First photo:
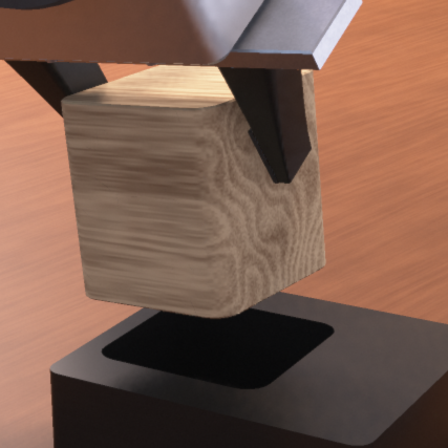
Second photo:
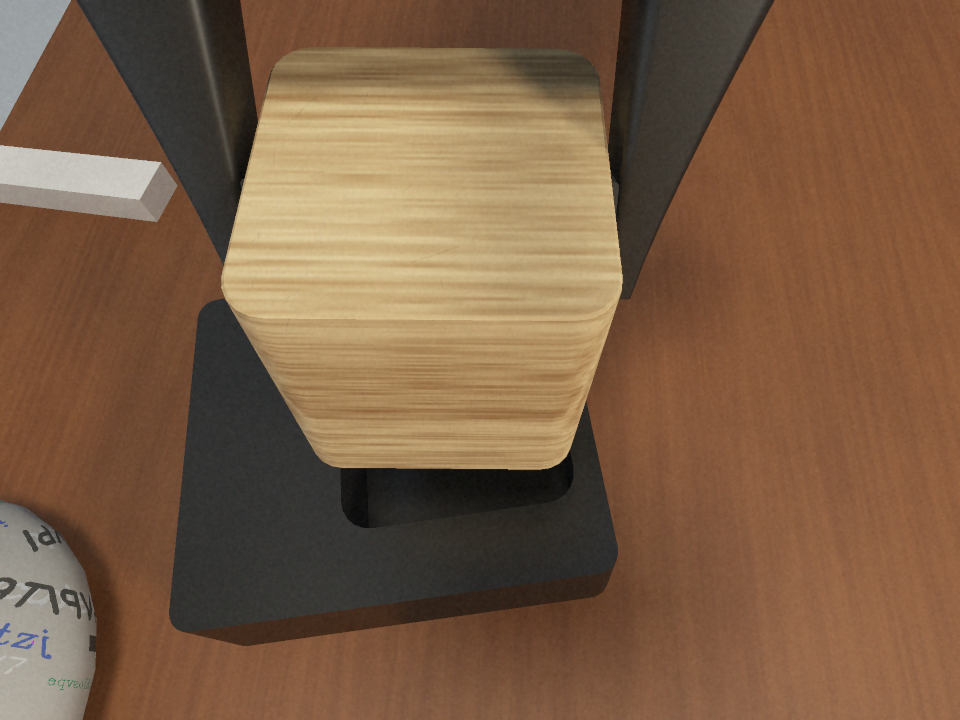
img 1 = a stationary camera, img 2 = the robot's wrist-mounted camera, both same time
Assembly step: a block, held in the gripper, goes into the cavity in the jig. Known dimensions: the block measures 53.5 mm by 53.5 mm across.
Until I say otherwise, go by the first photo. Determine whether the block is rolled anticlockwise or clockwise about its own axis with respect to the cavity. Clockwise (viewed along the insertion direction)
Clockwise
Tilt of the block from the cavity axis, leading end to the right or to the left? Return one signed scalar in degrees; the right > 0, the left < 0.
+5
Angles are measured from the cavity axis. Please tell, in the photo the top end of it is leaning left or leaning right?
left
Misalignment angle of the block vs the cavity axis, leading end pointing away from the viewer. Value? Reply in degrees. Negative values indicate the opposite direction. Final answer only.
-3
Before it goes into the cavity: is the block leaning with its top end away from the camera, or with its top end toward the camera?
away
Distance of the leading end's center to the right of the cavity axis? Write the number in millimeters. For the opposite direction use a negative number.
-3.9
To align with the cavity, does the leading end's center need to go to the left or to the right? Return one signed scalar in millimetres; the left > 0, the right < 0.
-3.9
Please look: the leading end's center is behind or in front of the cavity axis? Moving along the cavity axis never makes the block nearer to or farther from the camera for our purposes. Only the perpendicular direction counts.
In front
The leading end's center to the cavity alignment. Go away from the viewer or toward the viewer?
Away
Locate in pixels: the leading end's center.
(205, 279)
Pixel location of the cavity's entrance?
(219, 340)
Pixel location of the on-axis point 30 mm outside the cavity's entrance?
(219, 244)
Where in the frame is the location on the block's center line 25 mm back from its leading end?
(197, 195)
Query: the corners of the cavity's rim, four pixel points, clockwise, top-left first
(91, 354), (185, 294), (342, 326), (257, 393)
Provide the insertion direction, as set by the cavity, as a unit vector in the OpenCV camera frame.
[0.03, 0.91, 0.41]
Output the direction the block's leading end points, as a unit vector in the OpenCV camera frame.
[0.11, 0.93, 0.36]
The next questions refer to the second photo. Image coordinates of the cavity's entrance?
(448, 406)
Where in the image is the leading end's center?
(445, 354)
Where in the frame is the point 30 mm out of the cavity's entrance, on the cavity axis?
(427, 347)
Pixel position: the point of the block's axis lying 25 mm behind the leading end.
(439, 288)
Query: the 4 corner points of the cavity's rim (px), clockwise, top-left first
(337, 329), (540, 298), (579, 498), (341, 532)
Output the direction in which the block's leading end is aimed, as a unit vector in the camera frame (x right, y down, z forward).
[0.00, 0.48, 0.88]
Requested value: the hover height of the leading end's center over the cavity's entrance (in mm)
19.8
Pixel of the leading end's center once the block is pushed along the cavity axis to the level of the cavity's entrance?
(456, 392)
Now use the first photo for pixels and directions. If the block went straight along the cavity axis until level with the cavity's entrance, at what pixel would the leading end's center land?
(206, 343)
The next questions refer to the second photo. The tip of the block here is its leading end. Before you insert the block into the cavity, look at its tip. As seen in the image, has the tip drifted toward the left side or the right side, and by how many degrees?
The left side, 6 degrees
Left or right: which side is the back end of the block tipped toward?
Right
